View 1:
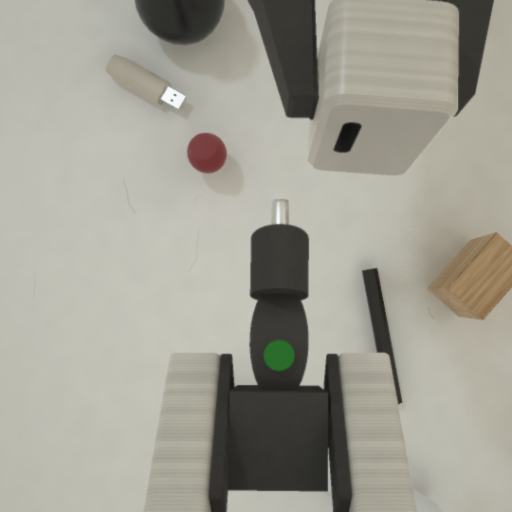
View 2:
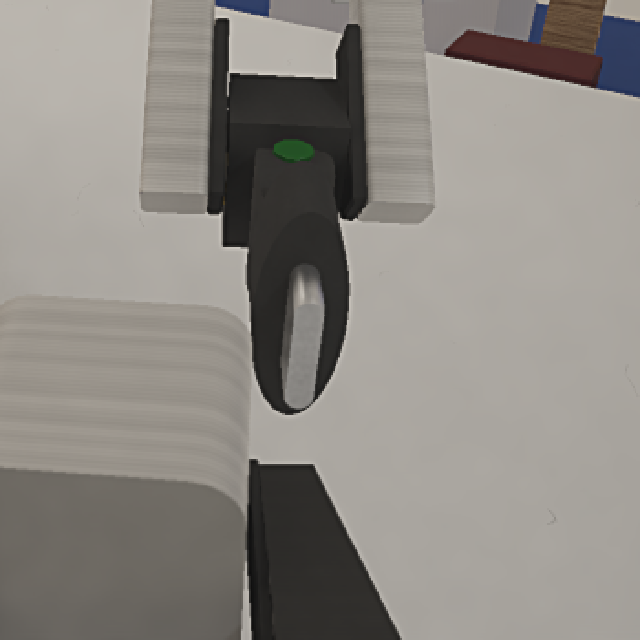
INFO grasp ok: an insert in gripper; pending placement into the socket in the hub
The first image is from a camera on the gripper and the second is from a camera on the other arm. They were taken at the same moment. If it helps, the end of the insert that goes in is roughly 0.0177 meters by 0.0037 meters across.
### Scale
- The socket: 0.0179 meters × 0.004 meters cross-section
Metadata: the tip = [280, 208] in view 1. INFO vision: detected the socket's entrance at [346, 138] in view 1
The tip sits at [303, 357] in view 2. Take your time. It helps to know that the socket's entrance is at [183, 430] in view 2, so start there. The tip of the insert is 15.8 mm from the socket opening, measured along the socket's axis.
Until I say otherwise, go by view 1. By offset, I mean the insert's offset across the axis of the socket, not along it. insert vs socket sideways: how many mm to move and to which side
14 mm, right
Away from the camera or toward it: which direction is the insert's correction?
Toward the camera.
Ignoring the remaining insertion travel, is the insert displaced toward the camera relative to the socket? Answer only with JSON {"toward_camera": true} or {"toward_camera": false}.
{"toward_camera": false}
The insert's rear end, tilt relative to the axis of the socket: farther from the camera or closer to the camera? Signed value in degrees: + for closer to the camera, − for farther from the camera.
-1
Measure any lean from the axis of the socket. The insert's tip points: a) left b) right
a
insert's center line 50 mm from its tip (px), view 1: [277, 447]
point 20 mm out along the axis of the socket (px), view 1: [342, 228]
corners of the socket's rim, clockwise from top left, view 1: [343, 121], [363, 123], [349, 153], [332, 151]
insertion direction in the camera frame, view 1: [0.06, -0.98, 0.17]
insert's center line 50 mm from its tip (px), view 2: [280, 152]
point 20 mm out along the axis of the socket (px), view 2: [197, 306]
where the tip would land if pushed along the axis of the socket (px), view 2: [307, 462]
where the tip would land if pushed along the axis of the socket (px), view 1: [284, 139]
